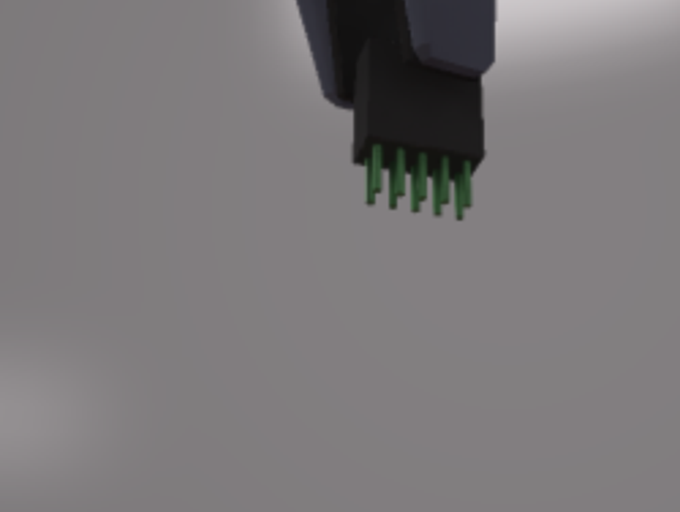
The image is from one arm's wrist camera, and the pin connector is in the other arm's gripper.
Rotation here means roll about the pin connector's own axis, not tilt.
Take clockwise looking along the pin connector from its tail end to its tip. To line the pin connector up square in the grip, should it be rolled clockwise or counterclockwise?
Counterclockwise

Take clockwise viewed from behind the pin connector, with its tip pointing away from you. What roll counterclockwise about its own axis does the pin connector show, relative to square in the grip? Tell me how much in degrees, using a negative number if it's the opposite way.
-25.6

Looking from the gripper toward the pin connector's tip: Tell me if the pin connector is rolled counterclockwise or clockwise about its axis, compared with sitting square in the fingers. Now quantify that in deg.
Clockwise, 25.6 degrees

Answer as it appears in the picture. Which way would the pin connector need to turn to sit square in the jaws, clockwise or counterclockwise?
Clockwise
